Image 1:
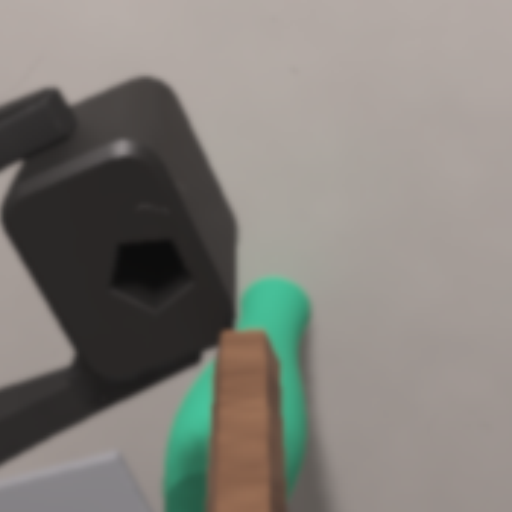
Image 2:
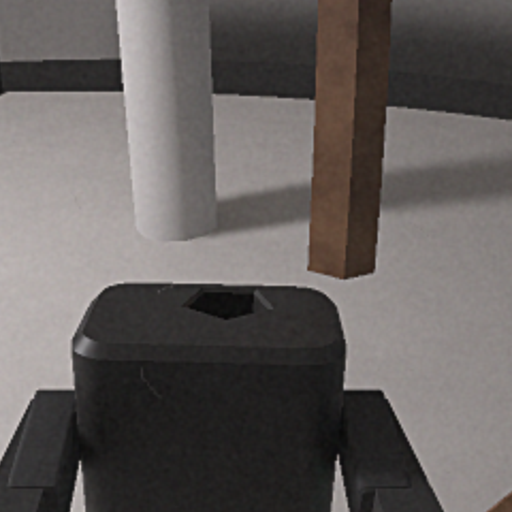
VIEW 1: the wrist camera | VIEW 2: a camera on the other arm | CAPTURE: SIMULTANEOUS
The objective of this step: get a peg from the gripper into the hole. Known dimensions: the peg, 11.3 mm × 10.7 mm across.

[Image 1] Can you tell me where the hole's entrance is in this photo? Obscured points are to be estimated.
[150, 274]
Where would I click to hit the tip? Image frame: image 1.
[245, 355]
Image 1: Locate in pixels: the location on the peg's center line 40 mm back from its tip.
[245, 499]
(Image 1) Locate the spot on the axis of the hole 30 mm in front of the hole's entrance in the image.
[134, 366]
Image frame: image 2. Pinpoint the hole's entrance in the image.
[227, 301]
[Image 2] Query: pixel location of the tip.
[340, 268]
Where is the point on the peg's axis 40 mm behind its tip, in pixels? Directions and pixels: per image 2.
[352, 28]
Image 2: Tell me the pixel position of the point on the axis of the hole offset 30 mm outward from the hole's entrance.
[230, 113]
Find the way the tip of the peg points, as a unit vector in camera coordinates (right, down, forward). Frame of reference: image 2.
[0.00, 0.88, 0.48]
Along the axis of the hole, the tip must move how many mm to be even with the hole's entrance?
3.2 mm
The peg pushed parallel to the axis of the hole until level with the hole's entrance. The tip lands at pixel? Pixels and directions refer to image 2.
[338, 285]
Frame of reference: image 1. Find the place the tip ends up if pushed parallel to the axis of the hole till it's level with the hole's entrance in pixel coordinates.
[245, 345]
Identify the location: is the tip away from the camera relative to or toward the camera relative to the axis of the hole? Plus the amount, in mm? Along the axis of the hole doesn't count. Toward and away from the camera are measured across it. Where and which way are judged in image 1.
Away, 12.2 mm
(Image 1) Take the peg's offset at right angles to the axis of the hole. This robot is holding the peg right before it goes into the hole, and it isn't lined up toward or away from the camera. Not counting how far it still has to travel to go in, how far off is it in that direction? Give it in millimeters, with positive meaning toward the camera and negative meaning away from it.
-12.2 mm
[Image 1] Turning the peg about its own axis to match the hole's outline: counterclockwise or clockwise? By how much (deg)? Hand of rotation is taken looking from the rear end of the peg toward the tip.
0°
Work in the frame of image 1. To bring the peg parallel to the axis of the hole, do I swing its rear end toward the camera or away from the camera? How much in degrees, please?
0°
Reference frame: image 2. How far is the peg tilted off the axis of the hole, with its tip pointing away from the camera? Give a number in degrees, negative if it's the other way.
0
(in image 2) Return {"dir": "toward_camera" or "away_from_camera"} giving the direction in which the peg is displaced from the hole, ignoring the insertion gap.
{"dir": "away_from_camera"}
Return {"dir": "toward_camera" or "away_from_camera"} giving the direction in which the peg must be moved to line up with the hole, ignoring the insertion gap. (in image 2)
{"dir": "toward_camera"}
